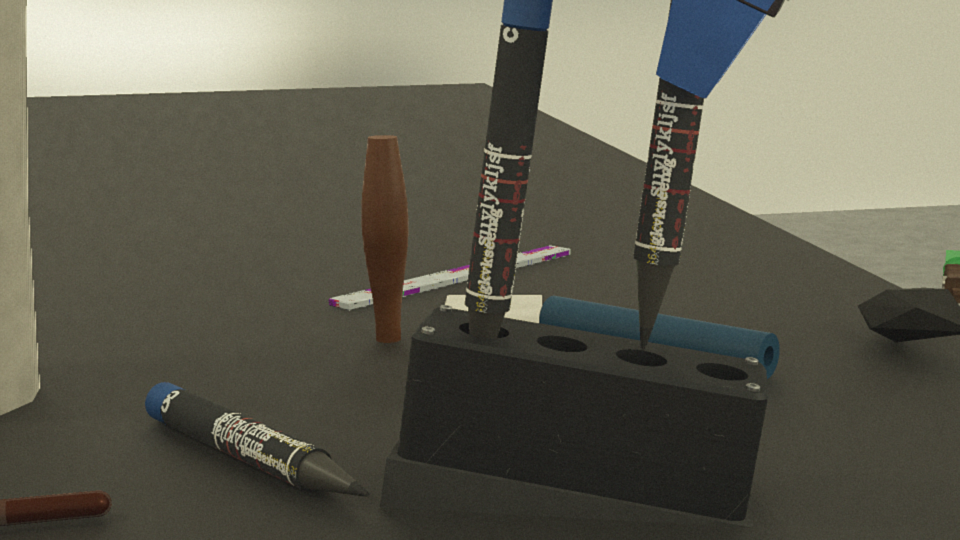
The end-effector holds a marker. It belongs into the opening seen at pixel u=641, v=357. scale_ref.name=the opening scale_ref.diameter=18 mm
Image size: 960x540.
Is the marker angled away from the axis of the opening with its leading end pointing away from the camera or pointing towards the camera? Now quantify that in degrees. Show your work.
If it were straight, the marker would be seen about 74° from end-on
It's seen about 77° from end-on
Its rear end leans 77 - 74 = 3° away from the camera, so its leading end points towards the camera
Answer: towards, 3°

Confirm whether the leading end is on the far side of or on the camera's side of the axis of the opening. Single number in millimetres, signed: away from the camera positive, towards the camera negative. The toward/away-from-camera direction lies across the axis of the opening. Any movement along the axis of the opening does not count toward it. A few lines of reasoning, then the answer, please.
Leading end at [642, 348], opening at [641, 357]
Gap along the axis ≈ 0.2 mm
Pushed straight in, it lands at [642, 348]
Its miss has a component of 8.8 px away from the camera
Scale that way ≈ 0.82 px/mm
Offset = 8.8 / 0.82 = 10.7 mm
Answer: 10.7

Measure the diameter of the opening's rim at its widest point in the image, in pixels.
52 px

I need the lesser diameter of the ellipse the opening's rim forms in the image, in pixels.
15 px

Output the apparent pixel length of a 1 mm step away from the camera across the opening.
0.8

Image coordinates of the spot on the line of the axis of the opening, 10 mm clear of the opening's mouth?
[646, 330]

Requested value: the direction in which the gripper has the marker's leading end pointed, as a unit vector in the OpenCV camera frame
[-0.12, 0.98, 0.18]

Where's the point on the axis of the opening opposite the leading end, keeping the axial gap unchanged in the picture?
[641, 357]
